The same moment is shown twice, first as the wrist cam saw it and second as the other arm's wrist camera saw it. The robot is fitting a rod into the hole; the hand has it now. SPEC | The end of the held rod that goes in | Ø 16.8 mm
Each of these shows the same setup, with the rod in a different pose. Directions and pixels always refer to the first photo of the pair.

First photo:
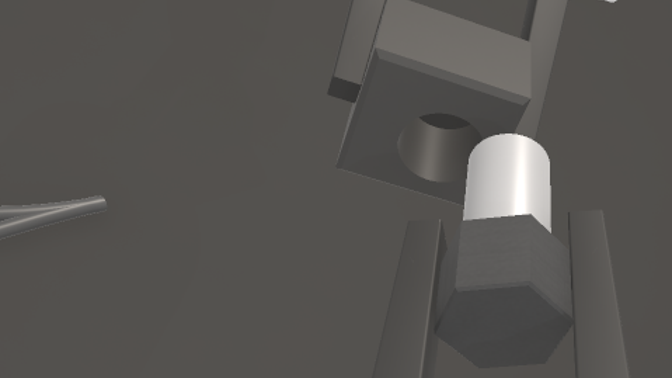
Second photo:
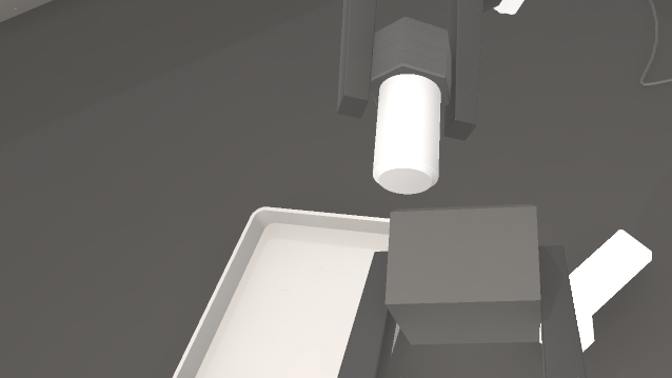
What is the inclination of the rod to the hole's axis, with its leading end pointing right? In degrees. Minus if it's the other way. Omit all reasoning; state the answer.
0
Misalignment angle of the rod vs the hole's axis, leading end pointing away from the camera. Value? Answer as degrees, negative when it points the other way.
-1
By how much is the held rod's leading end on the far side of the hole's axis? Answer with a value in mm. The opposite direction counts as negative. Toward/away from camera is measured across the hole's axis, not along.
-7.1
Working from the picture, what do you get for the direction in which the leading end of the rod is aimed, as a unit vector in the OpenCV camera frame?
[0.04, -0.65, 0.76]

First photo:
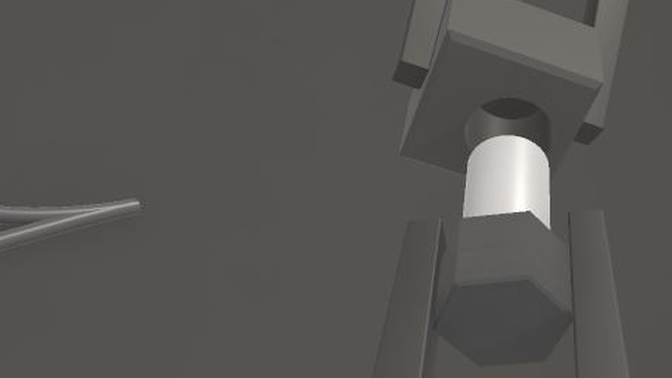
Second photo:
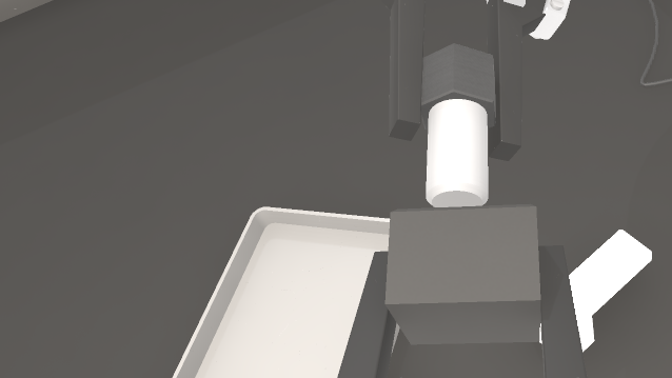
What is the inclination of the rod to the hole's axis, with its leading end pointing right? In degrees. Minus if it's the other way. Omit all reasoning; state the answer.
0
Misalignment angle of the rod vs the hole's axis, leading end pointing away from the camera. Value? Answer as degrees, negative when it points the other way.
0
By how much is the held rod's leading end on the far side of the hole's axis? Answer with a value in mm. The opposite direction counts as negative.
0.0
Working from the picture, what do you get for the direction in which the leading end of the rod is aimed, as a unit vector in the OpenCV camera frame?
[0.03, -0.62, 0.78]
